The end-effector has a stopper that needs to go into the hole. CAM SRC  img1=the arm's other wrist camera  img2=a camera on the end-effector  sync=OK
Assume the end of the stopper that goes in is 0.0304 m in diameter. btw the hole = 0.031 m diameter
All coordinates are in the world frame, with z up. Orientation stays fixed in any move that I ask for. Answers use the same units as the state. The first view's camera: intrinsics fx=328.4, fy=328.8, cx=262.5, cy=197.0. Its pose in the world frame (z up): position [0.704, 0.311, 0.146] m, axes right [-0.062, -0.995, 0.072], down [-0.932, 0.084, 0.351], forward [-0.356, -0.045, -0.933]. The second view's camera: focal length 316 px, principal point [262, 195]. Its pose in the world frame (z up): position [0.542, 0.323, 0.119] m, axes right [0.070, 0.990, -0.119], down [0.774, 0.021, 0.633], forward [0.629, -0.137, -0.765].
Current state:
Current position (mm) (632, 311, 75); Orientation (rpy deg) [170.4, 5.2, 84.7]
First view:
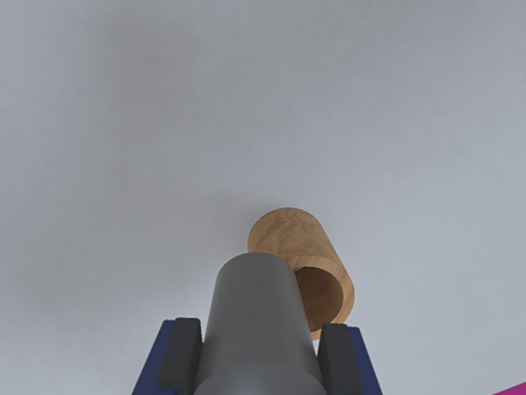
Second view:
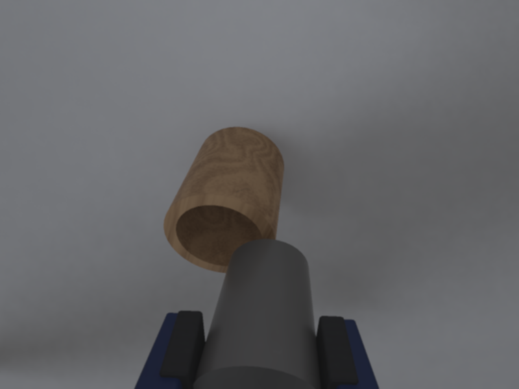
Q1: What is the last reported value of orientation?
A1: [170.4, 5.2, 84.7]

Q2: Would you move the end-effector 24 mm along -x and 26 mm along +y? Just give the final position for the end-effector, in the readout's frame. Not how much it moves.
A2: (608, 337, 75)

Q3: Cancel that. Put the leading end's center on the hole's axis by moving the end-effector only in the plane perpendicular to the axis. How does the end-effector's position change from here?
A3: (-12, -17, 0)
